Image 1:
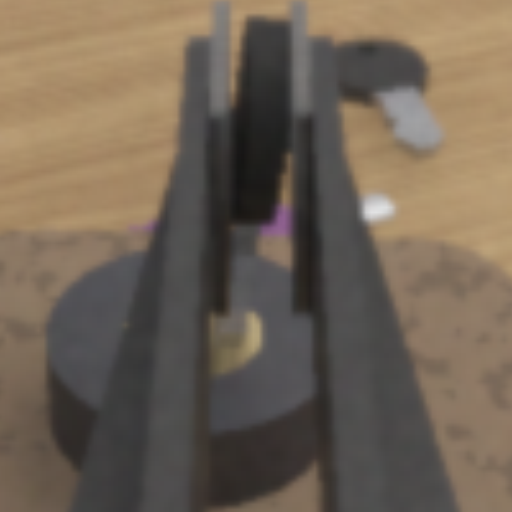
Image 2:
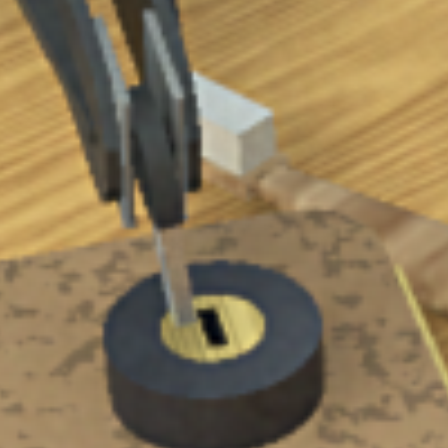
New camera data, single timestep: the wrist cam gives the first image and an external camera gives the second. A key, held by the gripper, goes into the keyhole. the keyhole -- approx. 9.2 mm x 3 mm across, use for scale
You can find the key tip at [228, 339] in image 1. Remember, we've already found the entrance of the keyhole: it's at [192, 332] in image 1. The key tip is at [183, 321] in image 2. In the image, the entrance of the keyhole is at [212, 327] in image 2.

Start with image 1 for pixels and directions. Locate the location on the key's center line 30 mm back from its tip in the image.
[261, 108]
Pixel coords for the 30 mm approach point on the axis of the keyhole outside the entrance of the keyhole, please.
[197, 93]
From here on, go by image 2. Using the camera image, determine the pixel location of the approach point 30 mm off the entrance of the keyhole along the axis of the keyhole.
[198, 156]
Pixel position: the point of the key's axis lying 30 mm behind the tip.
[149, 148]
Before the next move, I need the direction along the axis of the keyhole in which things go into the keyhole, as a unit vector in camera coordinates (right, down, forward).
[0.00, 0.75, 0.66]
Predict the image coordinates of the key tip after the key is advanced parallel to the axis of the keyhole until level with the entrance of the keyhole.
[183, 324]
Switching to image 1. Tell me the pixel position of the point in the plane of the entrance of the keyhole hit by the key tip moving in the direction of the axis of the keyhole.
[228, 344]
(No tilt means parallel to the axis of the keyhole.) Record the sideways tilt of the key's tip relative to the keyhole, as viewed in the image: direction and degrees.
Left, 4°
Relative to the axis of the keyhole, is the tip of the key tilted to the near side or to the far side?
far side
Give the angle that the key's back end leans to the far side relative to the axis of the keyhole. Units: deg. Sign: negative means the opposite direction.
-3
